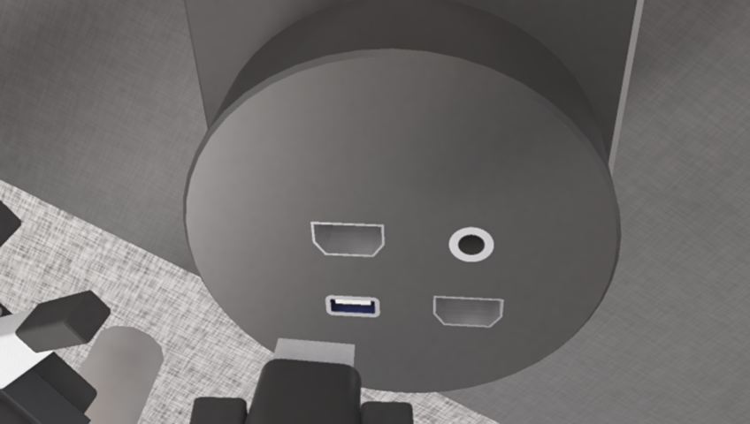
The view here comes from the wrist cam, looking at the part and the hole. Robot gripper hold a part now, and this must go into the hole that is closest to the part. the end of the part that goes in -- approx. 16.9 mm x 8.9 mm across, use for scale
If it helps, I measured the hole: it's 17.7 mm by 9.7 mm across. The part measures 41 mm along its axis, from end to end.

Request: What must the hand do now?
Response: Tilt the part's rear end 22 deg to the far side, pivoting on its leading end. Roll it 6 deg counterclockwise, as seen from its rear end. Move the part 1.7 mm right and 3.9 mm to the near side. Then guide it straight in.
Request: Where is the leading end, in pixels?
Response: (315, 359)
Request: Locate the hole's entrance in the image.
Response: (348, 239)
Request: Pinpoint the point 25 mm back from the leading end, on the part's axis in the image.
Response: (305, 418)
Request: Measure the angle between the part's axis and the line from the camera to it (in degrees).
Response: 27 deg
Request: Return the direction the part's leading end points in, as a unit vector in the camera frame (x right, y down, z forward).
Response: [0.00, -0.28, 0.96]
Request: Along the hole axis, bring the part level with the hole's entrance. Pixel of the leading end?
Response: (339, 249)
